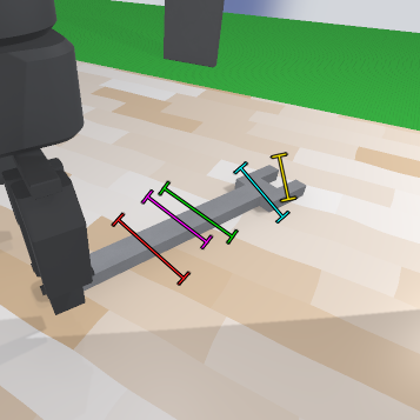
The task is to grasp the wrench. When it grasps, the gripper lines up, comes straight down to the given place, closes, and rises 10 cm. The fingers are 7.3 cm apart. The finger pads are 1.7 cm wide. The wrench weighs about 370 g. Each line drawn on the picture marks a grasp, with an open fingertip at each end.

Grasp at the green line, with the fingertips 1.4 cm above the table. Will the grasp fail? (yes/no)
yes
